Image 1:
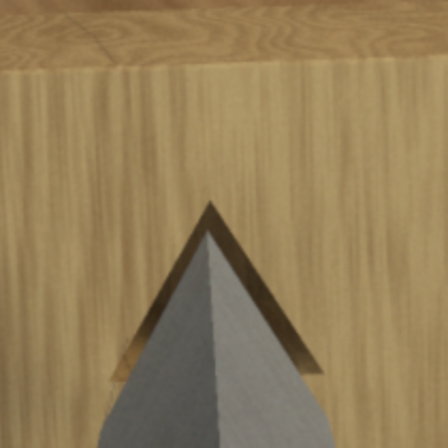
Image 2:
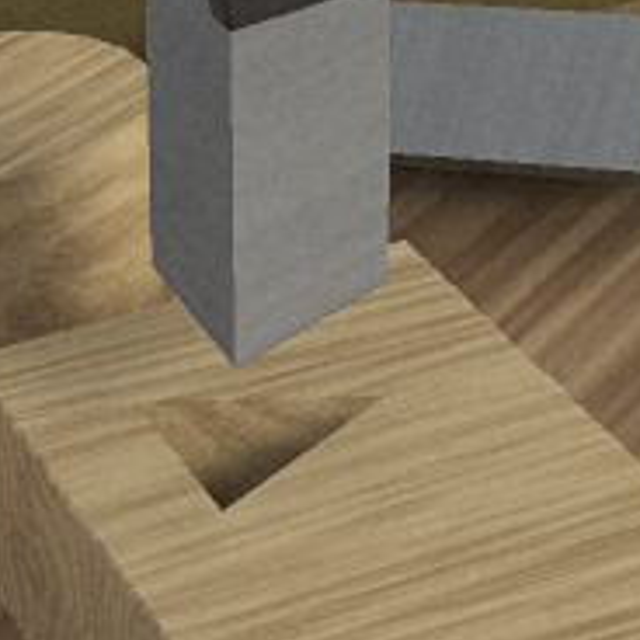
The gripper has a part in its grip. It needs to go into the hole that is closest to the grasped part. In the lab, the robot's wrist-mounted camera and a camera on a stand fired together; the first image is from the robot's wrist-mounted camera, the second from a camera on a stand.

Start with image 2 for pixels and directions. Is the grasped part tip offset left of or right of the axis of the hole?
right
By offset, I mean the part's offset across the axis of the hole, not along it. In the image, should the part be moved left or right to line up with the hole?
Left
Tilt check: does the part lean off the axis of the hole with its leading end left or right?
left
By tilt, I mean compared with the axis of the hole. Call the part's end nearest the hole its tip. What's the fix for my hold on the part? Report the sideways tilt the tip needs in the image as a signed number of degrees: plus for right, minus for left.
6°
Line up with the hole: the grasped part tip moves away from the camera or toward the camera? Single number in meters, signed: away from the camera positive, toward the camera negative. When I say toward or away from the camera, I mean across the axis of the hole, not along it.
-0.0010
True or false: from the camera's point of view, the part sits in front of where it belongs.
False
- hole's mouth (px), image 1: [214, 319]
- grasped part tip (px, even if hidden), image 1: [211, 356]
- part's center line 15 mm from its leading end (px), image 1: [215, 427]
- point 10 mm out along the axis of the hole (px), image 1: [214, 364]
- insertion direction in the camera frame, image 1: [-0.01, -0.15, 0.99]
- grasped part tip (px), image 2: [258, 311]
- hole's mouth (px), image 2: [247, 435]
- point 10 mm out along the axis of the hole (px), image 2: [236, 346]
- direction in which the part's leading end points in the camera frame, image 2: [0.01, 0.95, 0.32]
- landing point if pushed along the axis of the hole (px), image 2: [272, 427]
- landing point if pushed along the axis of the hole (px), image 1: [212, 298]
